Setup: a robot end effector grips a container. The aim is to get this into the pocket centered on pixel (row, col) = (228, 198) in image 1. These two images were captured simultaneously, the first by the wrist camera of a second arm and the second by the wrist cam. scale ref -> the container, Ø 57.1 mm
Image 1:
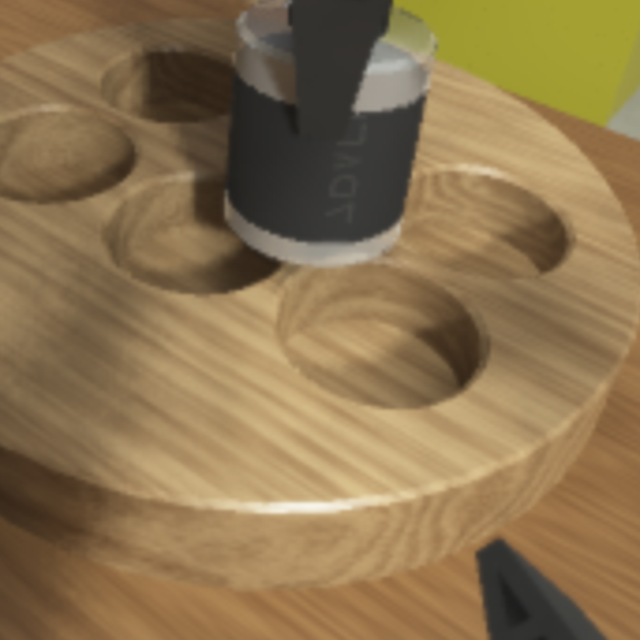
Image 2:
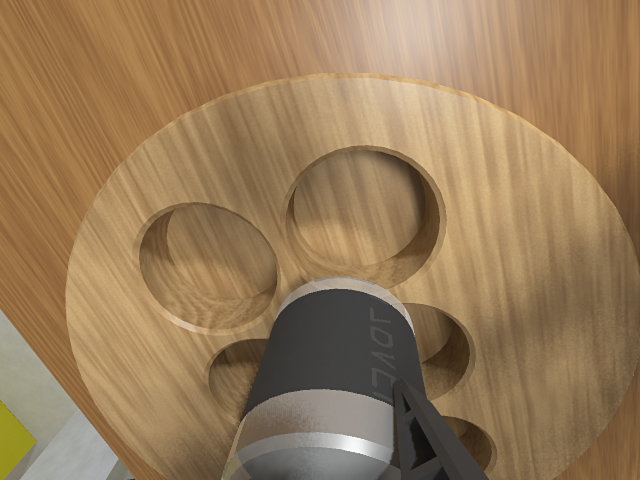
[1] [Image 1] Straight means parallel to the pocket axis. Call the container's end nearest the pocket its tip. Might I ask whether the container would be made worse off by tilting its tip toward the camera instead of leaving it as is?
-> Yes
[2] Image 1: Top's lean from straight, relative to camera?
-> 4° away from the camera.
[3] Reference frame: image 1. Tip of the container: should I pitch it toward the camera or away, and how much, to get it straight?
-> Away, 4°
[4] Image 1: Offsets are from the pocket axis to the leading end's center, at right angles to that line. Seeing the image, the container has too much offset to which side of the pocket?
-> The right
